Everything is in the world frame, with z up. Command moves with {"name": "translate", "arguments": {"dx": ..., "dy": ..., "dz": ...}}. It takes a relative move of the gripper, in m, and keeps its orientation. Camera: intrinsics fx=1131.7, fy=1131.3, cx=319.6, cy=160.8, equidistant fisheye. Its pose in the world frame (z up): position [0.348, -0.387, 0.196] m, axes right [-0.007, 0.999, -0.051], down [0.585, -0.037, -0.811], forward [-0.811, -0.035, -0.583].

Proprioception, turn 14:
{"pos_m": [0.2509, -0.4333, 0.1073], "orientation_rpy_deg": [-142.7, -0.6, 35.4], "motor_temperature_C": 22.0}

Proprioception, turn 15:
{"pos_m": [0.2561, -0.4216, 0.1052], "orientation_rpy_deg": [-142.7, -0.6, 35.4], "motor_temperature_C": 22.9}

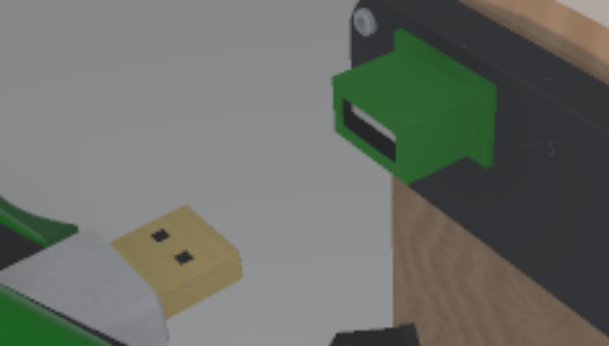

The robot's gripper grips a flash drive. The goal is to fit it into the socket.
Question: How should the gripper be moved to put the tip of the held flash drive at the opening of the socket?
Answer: {"name": "translate", "arguments": {"dx": -0.0265, "dy": 0.0193, "dz": -0.0028}}
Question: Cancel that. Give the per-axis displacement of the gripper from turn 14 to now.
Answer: [0.0052, 0.0117, -0.0021]
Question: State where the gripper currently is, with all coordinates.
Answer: [0.2561, -0.4216, 0.1052]
